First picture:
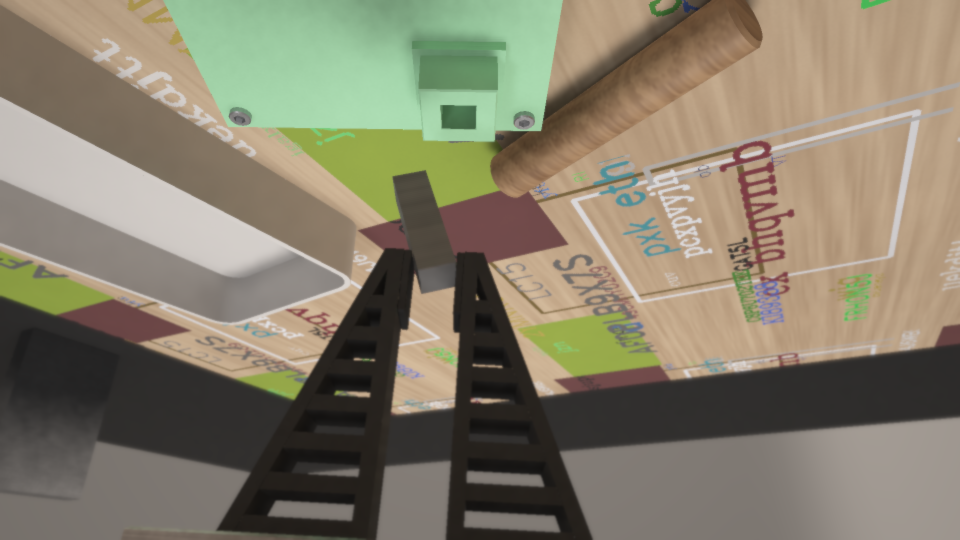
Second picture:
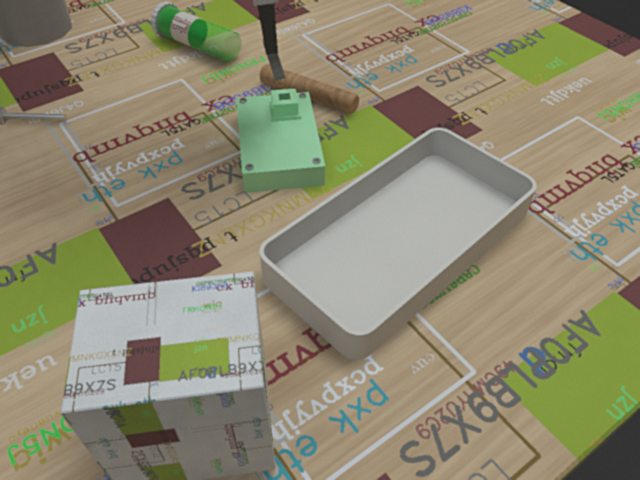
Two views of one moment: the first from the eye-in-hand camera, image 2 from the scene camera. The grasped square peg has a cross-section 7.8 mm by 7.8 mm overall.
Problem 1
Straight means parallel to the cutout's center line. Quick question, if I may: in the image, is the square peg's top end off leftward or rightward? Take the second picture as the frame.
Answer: It is off 15° leftward.

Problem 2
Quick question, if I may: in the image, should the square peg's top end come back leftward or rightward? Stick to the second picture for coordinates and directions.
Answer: It should come back 15° rightward.

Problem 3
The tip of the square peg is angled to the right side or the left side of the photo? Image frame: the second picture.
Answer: It is angled to the right side.

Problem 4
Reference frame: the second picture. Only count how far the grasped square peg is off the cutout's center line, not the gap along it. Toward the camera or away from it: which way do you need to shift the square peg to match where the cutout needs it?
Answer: Away

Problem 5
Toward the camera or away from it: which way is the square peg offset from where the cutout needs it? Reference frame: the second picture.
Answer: Toward

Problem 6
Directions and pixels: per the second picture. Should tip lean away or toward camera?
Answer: away

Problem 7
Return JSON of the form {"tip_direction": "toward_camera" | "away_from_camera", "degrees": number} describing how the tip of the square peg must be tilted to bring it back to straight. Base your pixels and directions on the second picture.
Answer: {"tip_direction": "away_from_camera", "degrees": 15}

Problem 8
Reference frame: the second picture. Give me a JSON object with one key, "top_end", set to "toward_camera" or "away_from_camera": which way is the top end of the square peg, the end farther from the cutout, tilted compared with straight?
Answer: {"top_end": "away_from_camera"}

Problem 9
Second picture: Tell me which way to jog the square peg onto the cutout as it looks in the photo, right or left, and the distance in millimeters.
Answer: Right, 2.5 millimeters
